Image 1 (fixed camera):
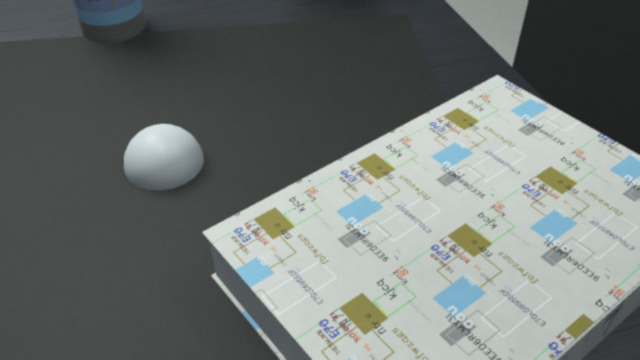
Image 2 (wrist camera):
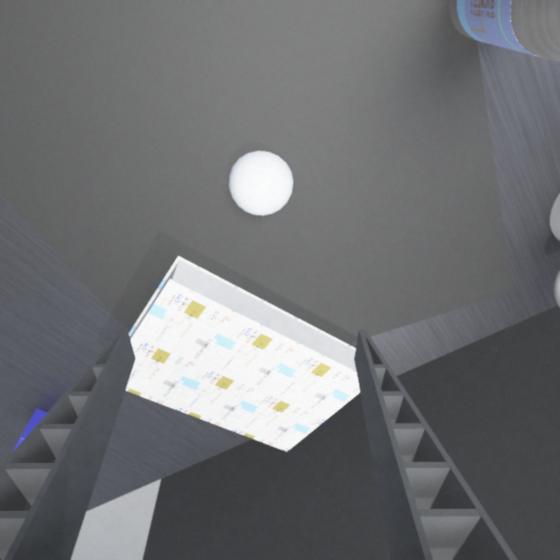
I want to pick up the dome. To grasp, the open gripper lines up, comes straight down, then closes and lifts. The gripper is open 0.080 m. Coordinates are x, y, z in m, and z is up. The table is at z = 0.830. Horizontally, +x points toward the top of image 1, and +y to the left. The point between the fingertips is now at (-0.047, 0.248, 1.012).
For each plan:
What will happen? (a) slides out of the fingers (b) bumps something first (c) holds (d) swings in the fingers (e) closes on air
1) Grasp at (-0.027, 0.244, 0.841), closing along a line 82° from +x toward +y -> a
